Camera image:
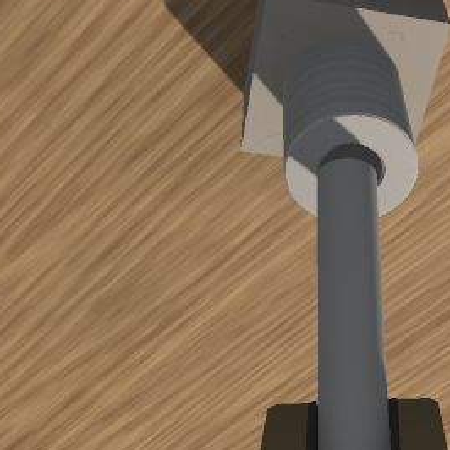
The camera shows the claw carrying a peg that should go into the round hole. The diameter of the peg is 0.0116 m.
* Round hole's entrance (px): [351, 171]
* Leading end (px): [346, 171]
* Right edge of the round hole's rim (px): [382, 167]
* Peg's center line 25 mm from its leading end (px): [349, 281]
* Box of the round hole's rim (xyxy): [320, 145, 382, 196]
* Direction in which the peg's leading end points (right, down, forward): [-0.03, -0.82, 0.57]
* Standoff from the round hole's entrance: 1.5 mm
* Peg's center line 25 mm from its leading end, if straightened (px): [356, 254]
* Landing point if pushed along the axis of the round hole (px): [346, 167]

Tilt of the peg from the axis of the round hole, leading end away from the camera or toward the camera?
Toward

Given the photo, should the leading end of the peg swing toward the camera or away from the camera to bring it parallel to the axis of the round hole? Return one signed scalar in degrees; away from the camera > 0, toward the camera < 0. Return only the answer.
17

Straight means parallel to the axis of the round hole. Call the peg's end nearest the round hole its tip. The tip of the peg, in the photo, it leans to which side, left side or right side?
right
